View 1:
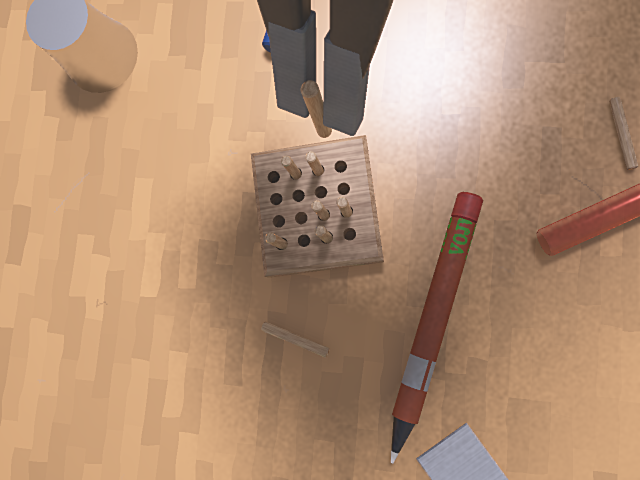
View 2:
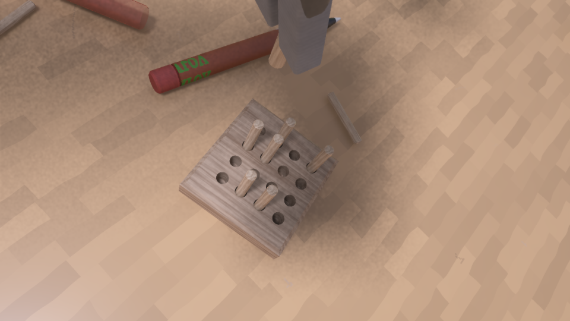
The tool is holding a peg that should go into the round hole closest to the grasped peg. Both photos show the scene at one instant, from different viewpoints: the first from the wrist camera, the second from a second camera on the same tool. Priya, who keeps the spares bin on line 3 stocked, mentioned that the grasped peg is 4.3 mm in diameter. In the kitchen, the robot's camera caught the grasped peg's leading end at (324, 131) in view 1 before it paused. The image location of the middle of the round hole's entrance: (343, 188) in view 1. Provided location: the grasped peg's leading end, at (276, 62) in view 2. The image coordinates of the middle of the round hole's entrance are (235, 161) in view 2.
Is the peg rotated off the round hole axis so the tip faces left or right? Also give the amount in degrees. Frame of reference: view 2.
1 degree right
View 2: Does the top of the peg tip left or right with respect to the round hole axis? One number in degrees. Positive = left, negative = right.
+1
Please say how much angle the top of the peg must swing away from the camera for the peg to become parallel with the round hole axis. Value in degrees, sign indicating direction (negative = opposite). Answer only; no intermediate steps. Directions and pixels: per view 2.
+1
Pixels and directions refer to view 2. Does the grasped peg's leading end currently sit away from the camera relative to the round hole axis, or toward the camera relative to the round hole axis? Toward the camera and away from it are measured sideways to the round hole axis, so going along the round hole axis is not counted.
toward
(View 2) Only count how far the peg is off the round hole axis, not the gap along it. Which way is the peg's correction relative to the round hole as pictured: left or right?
Right
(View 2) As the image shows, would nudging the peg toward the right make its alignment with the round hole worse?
No
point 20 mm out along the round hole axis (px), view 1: (339, 178)
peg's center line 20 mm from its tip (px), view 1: (315, 105)
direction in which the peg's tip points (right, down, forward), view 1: [0.12, 0.13, 0.98]
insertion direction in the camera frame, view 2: [-0.28, 0.36, 0.89]
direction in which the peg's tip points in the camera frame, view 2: [-0.27, 0.35, 0.90]
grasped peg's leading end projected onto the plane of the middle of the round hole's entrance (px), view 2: (231, 162)
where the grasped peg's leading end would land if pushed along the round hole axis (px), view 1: (346, 185)
